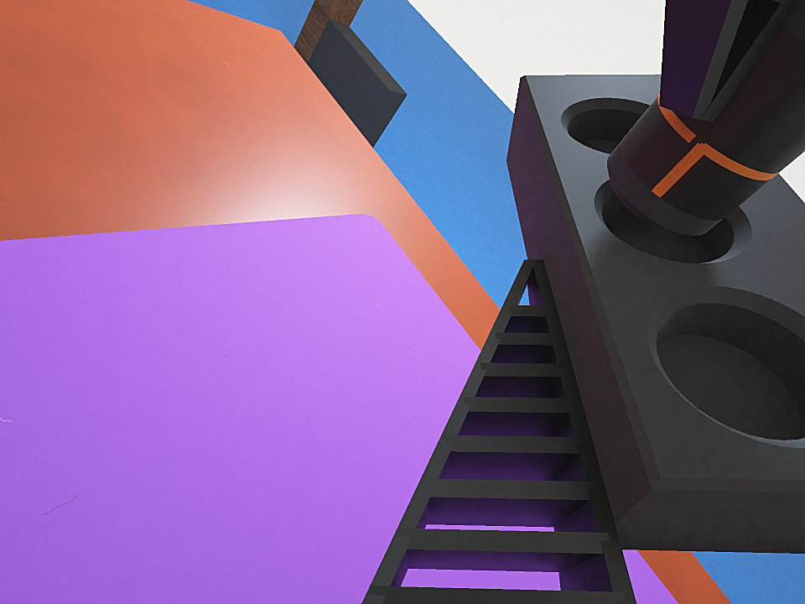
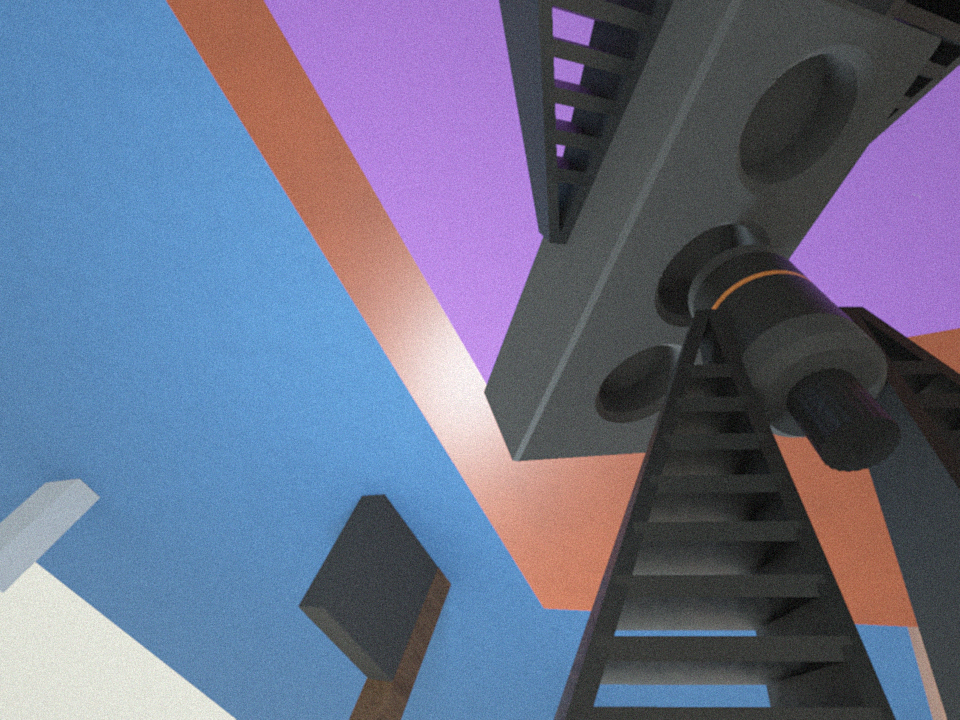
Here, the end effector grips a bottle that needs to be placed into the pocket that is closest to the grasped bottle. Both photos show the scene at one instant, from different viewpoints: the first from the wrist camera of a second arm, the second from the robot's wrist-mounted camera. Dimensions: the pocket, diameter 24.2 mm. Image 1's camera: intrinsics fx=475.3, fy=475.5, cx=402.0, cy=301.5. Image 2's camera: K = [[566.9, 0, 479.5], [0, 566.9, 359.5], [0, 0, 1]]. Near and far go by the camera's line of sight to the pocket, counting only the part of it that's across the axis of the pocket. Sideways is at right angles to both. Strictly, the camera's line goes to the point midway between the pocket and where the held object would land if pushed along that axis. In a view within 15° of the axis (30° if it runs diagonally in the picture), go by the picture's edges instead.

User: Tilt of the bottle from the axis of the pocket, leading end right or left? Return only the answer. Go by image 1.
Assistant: Left
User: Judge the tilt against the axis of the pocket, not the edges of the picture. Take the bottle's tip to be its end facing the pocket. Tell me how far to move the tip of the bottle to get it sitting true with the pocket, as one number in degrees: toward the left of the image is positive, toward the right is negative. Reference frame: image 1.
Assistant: -19°
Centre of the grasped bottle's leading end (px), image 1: (651, 198)
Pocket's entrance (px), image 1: (670, 212)
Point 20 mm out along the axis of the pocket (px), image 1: (720, 113)
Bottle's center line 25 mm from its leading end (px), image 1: (773, 74)
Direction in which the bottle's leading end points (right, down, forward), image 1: [-0.32, 0.56, 0.76]
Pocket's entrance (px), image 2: (712, 277)
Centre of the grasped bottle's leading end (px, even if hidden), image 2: (736, 287)
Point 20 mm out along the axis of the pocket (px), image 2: (770, 334)
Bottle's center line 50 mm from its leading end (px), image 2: (856, 440)
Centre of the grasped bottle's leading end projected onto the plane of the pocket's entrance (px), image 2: (727, 279)
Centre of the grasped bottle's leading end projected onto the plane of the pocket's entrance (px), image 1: (644, 212)
